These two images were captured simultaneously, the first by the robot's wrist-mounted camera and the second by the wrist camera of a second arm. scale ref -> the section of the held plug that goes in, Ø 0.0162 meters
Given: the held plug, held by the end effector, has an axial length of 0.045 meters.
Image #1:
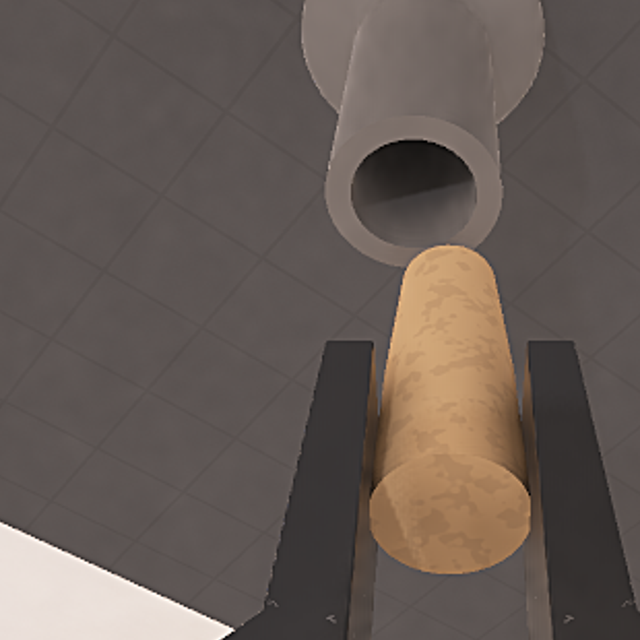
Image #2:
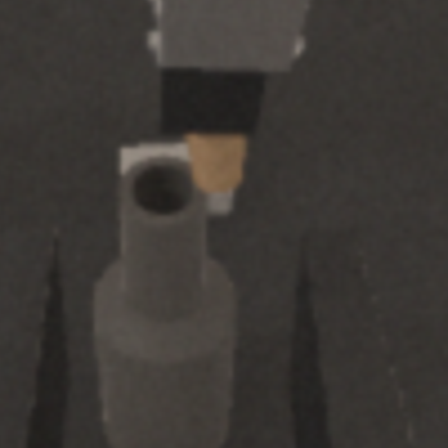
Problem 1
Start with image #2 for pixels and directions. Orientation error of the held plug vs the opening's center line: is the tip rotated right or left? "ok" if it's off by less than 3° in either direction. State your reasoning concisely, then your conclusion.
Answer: Tip at (217, 174)
10 mm back along its center line: (215, 149)
If it were straight, that would be at (218, 149)
The difference has a component of 2.8 px left
At about 3.81 px/mm, that's 2.8 / 3.81 = 0.7 mm
Its back end leans asin(0.7 / 10) = 4° that way, so its tip points right
Answer: Right

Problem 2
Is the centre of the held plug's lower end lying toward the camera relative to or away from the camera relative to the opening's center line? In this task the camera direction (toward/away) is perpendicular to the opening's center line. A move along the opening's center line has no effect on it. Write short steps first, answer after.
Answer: Image #2: tip at (217, 174), opening at (163, 189)
Image #1: tip at (449, 285), opening at (413, 195)
Let g be the gap along the axis, d the offset away from image #2's camera, and s the offset to the right in image #2
s ≈ 14.5 mm
In image #2 it looks 3.9 mm out along the axis: 0.63 g + 0.77 d - 0.03 s = 3.9
In image #1 it looks 5.8 mm across the axis (right is positive): 1.0 d + 0.05 s = 5.8
Solving: g = 0.7 mm, d = 5.1 mm
Answer: Away

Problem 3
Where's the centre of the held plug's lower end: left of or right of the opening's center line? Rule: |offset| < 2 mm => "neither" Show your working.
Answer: Tip at (217, 174), opening at (163, 189)
Gap along the axis ≈ 0.6 mm
Pushed straight in, it lands at (217, 175)
Its miss has a component of 54.1 px right
Scale that way ≈ 3.72 px/mm
Offset = 54.1 / 3.72 = 14.5 mm
Answer: Right
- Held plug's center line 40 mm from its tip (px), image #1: (450, 479)
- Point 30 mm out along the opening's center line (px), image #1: (405, 334)
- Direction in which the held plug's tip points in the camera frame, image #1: [0.00, -0.50, 0.86]
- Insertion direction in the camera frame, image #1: [0.00, -0.56, 0.83]
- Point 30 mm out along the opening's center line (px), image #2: (162, 112)
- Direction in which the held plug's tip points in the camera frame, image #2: [0.07, 0.67, 0.74]
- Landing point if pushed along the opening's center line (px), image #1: (449, 282)
